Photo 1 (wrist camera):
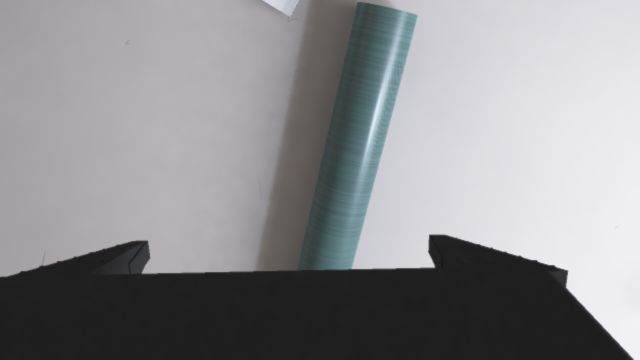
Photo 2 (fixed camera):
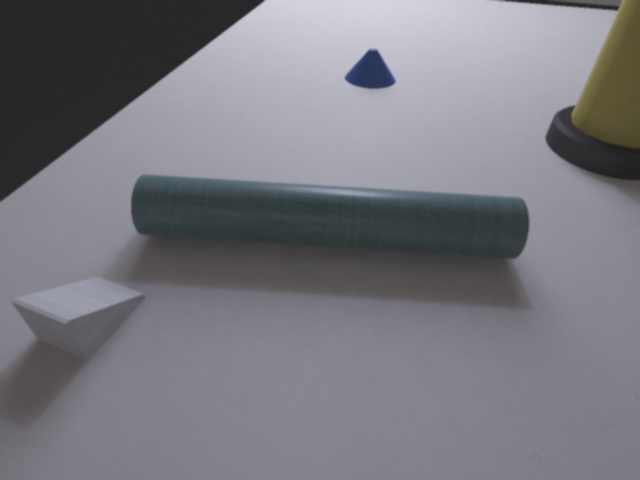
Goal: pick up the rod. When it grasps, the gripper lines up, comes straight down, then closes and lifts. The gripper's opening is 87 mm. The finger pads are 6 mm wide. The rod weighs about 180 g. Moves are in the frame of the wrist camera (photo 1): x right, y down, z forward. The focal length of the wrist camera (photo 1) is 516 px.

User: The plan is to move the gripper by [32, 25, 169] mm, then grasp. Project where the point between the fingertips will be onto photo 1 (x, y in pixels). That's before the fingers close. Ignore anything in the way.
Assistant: [354, 251]

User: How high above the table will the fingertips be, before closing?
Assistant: 18 mm

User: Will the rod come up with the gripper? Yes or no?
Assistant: Yes

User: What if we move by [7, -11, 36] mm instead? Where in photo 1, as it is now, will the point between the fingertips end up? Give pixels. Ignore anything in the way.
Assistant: [314, 204]

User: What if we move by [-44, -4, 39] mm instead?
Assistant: [181, 223]

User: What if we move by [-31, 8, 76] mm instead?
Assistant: [230, 242]

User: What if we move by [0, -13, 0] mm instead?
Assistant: [288, 203]

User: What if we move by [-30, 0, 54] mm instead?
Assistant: [225, 229]

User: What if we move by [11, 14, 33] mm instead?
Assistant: [322, 270]

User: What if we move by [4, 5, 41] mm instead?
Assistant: [305, 245]

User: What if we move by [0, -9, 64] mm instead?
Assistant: [297, 206]
